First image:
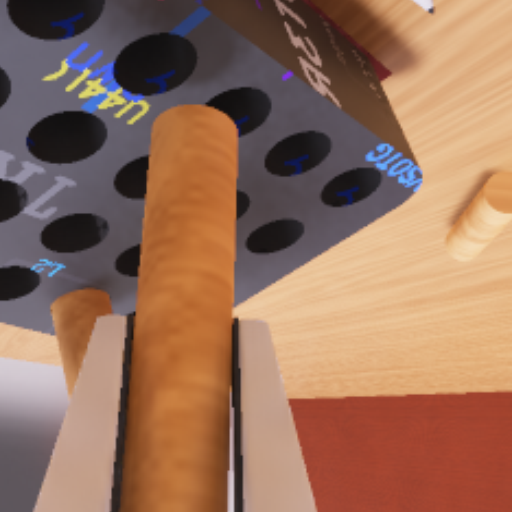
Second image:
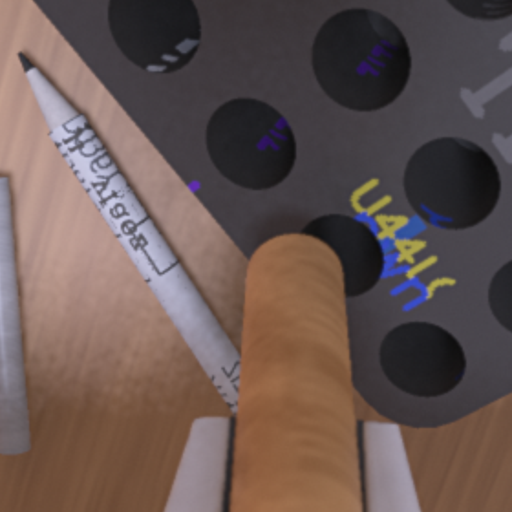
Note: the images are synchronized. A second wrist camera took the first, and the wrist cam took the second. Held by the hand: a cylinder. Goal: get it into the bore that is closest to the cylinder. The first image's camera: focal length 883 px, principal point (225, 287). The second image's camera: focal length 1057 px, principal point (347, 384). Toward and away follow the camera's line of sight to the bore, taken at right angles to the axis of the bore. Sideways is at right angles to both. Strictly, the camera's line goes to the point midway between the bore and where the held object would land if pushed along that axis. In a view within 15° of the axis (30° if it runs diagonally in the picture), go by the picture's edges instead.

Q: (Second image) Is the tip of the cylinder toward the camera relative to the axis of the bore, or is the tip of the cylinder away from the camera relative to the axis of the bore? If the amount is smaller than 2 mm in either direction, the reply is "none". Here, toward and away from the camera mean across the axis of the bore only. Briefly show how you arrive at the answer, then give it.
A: The second image: tip at (294, 277), bore at (339, 256)
The first image: tip at (194, 133), bore at (155, 65)
Let g be the gap along the axis, d the offset away from the second image's camera, and s the offset to the right in the second image
s ≈ -4.6 mm
In the second image it looks 6.5 mm out along the axis: 0.5 g + 0.87 d + 0.02 s = 6.5
In the first image it looks 13.4 mm out along the axis: 0.74 g - 0.54 d - 0.4 s = 13.4
Solving: g = 14.9 mm, d = -1.0 mm
So: none
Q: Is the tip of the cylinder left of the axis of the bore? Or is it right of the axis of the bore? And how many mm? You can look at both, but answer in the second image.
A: left, 4.6 mm
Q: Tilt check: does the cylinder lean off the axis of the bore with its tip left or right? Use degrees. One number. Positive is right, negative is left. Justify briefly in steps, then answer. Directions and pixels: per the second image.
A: Tip at (294, 277)
50 mm back along its center line: (296, 477)
If it were straight, that would be at (177, 460)
The difference has a component of 109.9 px right
At about 8.14 px/mm, that's 109.9 / 8.14 = 13.5 mm
Its rear end leans asin(13.5 / 50) = 16° that way, so its tip points left
So: -16
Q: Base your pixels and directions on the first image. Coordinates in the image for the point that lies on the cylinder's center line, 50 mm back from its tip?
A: (180, 388)
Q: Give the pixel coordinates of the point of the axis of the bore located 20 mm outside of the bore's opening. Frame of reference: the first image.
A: (181, 149)
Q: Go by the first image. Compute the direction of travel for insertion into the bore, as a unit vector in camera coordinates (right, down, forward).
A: [-0.26, -0.85, 0.46]
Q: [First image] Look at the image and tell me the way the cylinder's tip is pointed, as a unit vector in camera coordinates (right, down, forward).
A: [0.03, -0.86, 0.50]
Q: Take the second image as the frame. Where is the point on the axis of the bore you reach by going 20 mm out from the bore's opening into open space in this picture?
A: (307, 311)
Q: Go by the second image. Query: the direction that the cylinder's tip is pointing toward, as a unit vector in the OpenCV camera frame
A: [-0.04, -0.57, 0.82]
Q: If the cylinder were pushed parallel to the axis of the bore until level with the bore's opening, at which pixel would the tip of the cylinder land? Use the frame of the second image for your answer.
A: (319, 238)
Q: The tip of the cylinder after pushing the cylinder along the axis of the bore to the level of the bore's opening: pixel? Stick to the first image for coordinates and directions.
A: (175, 73)
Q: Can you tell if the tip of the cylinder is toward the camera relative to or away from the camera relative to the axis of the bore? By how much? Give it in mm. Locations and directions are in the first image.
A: away, 3.6 mm
